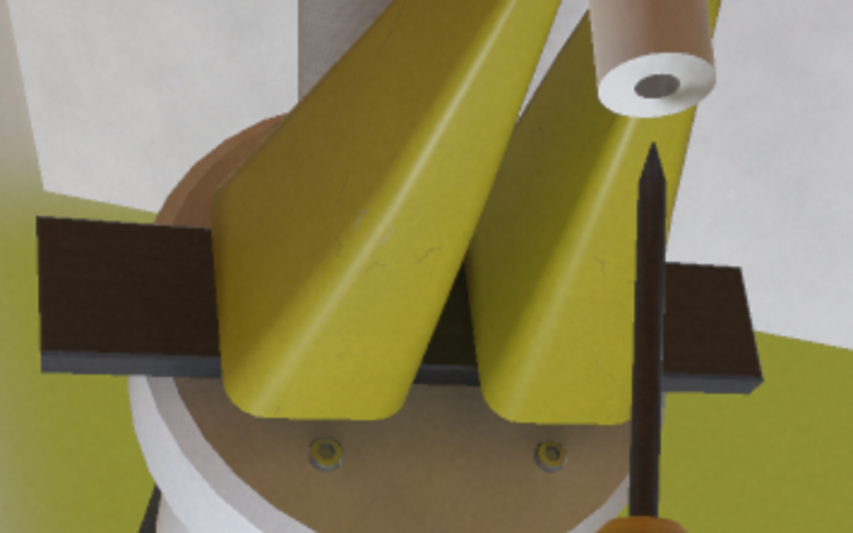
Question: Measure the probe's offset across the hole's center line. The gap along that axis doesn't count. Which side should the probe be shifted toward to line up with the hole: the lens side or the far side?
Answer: the lens side
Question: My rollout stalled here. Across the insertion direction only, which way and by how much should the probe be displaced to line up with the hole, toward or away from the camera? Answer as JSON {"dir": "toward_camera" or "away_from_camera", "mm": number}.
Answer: {"dir": "toward_camera", "mm": 1.8}
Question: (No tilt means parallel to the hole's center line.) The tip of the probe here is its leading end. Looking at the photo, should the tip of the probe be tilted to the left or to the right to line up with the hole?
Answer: To the left.
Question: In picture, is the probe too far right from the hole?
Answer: No
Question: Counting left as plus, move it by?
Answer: -1.0 mm
